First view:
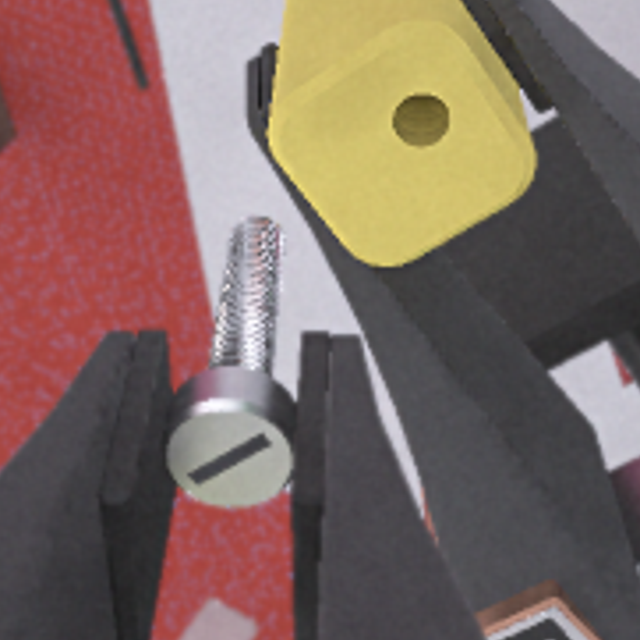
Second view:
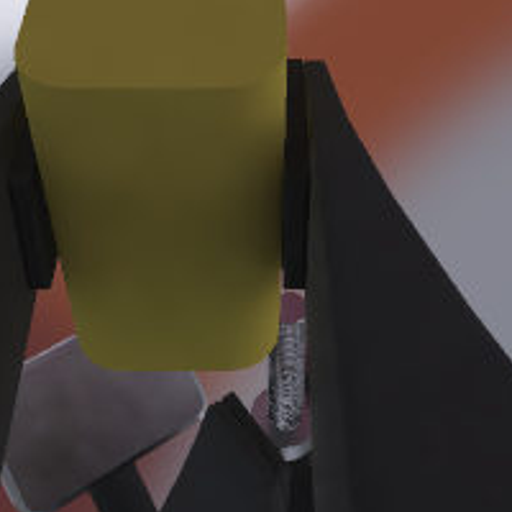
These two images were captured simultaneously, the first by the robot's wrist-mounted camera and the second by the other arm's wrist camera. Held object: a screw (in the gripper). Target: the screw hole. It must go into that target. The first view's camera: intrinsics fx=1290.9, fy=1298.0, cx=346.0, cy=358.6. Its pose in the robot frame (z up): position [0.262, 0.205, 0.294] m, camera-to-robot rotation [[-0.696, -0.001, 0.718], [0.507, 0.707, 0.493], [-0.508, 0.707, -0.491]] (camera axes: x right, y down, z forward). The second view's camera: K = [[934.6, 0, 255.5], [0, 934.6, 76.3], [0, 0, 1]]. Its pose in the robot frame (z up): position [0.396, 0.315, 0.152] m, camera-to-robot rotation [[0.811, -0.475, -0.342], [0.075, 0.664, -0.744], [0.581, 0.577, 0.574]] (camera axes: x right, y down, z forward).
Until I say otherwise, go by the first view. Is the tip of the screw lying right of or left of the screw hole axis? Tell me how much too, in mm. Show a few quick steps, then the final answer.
Tip at (257, 238), screw hole at (421, 120)
Gap along the axis ≈ 11.2 mm
Pushed straight in, it lands at (265, 179)
Its miss has a component of 154.8 px left
Scale that way ≈ 10.8 px/mm
Offset = 154.8 / 10.8 = 14.3 mm
So: left, 14.3 mm

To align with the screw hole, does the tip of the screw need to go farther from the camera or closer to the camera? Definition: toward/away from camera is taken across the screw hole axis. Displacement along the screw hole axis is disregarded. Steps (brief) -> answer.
Tip at (257, 238), screw hole at (421, 120)
Gap along the axis ≈ 11.2 mm
Pushed straight in, it lands at (265, 179)
Its miss has a component of 62.2 px farther from the camera
Scale that way ≈ 9.88 px/mm
Offset = 62.2 / 9.88 = 6.3 mm
So: closer
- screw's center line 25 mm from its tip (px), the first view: (235, 415)
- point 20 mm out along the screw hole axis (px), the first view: (431, 229)
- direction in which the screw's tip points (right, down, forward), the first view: [0.01, -0.58, 0.82]
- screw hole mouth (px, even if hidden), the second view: (153, 274)
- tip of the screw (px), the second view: (289, 307)
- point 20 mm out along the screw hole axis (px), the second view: (165, 371)
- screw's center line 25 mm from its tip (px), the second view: (284, 412)
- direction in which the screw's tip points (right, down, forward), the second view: [0.00, -0.75, -0.67]
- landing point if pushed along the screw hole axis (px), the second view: (291, 249)

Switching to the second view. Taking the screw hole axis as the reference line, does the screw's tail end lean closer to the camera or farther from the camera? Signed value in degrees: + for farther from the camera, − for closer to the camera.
0
